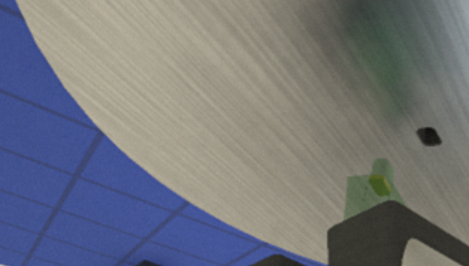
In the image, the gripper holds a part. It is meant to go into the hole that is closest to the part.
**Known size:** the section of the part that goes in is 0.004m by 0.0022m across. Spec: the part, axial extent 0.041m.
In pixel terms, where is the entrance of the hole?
(429, 137)
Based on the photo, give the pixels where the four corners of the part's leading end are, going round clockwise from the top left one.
(372, 158), (386, 156), (396, 174), (382, 176)
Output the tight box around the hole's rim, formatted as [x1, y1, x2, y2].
[417, 128, 440, 145]
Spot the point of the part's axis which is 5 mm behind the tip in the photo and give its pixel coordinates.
(377, 195)
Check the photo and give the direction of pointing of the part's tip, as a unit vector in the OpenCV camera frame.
[0.25, -0.83, 0.50]
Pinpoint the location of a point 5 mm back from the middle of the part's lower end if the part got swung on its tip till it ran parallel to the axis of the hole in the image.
(380, 197)
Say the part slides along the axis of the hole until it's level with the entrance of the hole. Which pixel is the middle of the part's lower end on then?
(387, 141)
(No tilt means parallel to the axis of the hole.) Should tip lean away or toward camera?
toward
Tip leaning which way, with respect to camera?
Away from the camera.
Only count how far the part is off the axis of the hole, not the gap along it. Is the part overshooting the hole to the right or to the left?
left
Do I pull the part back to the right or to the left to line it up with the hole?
right
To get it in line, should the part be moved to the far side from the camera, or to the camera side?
To the camera side, 2 mm.
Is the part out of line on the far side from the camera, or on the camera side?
On the far side from the camera, 2 mm.
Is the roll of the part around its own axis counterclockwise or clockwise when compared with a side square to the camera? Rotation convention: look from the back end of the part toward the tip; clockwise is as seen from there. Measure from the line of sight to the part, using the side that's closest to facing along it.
counterclockwise
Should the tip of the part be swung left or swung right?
It should be swung left.
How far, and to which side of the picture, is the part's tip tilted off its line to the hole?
5° to the right
